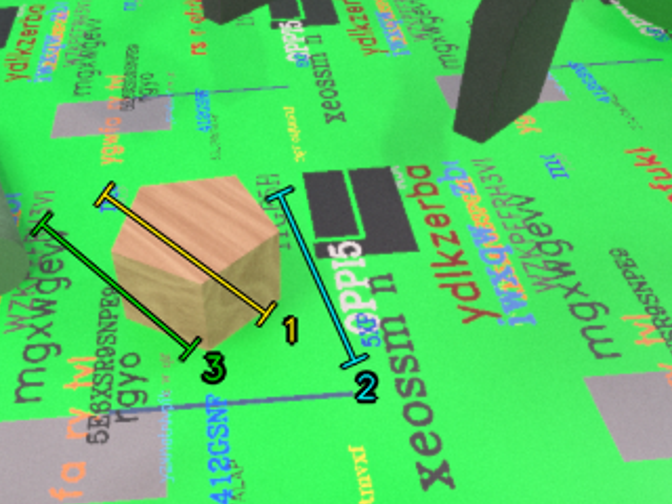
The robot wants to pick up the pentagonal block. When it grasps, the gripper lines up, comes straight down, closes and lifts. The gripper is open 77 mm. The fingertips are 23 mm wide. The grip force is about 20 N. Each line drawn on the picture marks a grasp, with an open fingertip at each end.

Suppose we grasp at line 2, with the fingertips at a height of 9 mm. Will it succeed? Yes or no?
No
